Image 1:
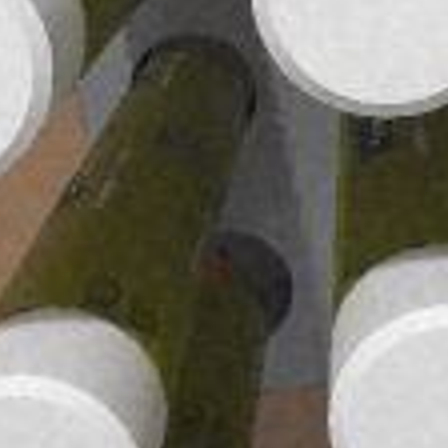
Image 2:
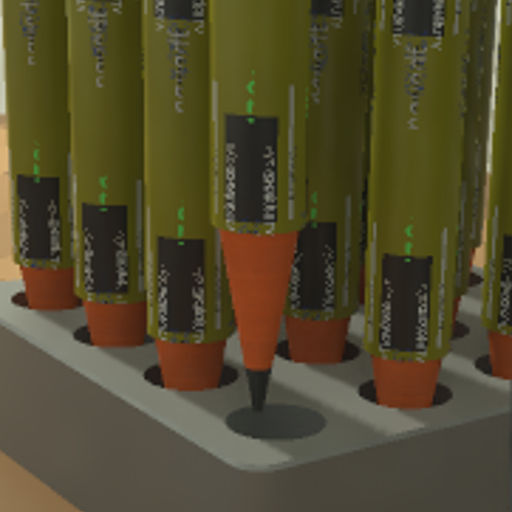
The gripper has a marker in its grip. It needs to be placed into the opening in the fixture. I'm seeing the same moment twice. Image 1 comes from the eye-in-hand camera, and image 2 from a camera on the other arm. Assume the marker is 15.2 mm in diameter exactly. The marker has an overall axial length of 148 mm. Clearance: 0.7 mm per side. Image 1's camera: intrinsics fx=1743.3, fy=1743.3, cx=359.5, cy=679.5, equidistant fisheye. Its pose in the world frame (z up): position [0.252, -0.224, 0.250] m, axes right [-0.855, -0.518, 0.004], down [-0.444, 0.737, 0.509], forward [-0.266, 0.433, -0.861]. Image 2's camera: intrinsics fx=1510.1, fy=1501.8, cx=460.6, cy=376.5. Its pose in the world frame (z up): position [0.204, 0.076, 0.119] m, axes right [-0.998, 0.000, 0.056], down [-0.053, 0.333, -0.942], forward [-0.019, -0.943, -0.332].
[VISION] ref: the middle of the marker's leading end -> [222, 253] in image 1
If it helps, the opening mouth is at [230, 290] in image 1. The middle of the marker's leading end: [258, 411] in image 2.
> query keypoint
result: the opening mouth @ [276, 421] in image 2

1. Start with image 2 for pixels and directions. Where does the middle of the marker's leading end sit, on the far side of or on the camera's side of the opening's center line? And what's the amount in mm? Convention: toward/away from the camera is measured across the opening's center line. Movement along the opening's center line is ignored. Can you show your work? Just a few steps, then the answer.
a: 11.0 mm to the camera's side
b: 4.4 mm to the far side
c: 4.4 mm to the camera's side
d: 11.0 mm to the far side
Image 2: leading end at [258, 411], opening at [276, 421]
Image 1: leading end at [222, 253], opening at [230, 290]
Let g be the gap along the axis, d the offset away from image 2's camera, and s the offset to the right in image 2
s ≈ -3.0 mm
In image 2 it looks 1.7 mm out along the axis: 0.93 g + 0.36 d = 1.7
In image 1 it looks -4.6 mm out along the axis: 0.31 g - 0.93 d + 0.19 s = -4.6
Solving: g = 0.1 mm, d = 4.4 mm
Answer: b
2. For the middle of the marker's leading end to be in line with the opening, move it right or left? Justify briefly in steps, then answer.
Leading end at [258, 411], opening at [276, 421]
Gap along the axis ≈ 0.2 mm
Pushed straight in, it lands at [258, 412]
Its miss has a component of 18.0 px left
Scale that way ≈ 6.1 px/mm
Offset = 18.0 / 6.1 = 3.0 mm
Answer: right
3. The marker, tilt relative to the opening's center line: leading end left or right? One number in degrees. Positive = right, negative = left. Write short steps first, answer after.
Leading end at [258, 411]
50 mm back along its center line: [259, 111]
If it were straight, that would be at [262, 112]
The difference has a component of 2.2 px left
At about 6.49 px/mm, that's 2.2 / 6.49 = 0.3 mm
Its back end leans asin(0.3 / 50) = 0° that way
Answer: 0
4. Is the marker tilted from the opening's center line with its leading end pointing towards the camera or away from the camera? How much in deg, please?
0 degrees
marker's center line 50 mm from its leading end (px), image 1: [187, 386]
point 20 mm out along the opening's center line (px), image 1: [219, 340]
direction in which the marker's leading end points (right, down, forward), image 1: [0.00, -0.50, 0.86]
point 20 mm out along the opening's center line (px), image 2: [278, 305]
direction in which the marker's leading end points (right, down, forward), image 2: [-0.05, 0.94, 0.33]
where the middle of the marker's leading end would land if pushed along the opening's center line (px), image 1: [222, 253]
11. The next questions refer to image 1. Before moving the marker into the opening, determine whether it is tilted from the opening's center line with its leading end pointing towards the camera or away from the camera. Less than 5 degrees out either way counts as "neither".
neither
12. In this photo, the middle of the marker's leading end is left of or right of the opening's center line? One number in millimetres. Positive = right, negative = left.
-2.1
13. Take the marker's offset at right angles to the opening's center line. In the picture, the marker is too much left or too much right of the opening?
Too much left
